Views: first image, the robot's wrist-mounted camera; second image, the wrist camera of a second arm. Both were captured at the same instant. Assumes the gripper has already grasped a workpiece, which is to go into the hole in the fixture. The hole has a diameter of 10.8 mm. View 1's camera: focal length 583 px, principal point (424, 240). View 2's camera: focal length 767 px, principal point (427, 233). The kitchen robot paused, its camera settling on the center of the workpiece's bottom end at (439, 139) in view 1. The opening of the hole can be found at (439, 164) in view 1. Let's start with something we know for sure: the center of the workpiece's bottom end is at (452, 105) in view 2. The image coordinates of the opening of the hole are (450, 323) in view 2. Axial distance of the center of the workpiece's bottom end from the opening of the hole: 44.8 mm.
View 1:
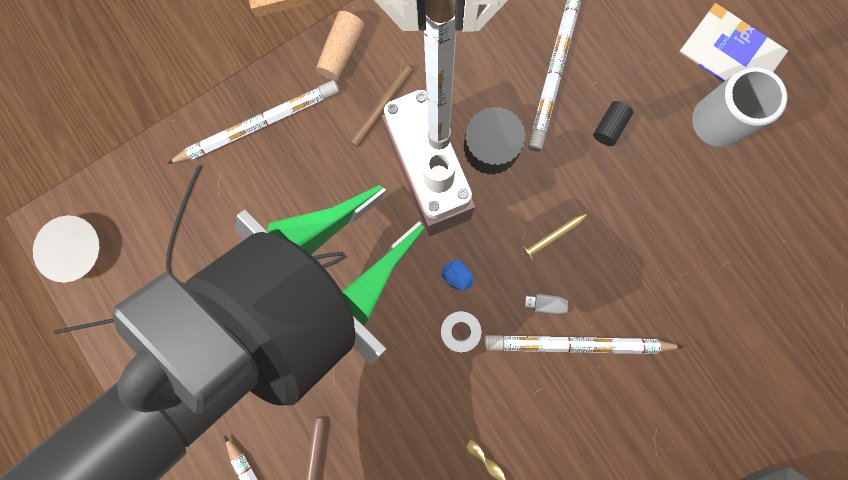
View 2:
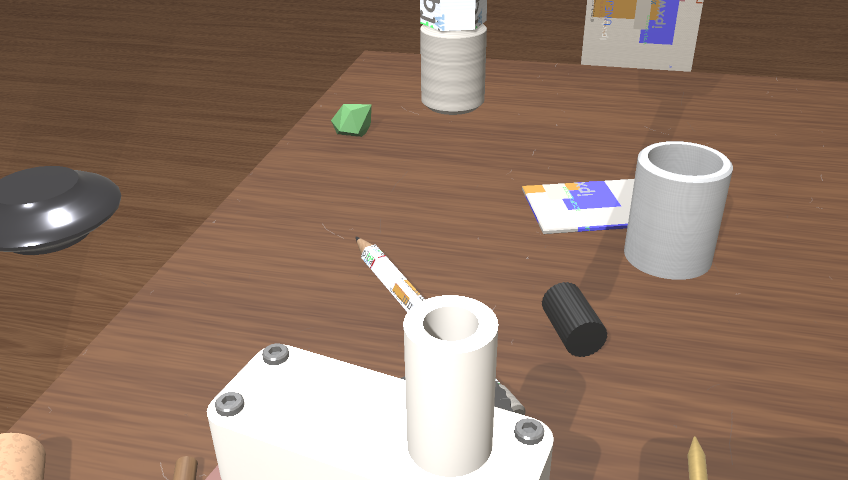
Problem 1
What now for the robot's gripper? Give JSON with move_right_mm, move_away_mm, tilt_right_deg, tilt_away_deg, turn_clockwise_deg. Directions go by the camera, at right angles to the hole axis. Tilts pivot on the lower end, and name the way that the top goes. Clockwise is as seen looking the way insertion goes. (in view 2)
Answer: {"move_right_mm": 0.0, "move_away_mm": 0.0, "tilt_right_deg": 0, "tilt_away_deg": 0, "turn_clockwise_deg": 0}
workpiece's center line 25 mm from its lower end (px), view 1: (439, 122)
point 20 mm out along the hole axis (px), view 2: (451, 234)
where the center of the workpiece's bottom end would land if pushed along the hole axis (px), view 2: (450, 323)
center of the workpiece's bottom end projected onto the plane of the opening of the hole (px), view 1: (439, 164)
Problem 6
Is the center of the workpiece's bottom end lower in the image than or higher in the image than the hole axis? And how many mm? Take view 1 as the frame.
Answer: 0.0 mm
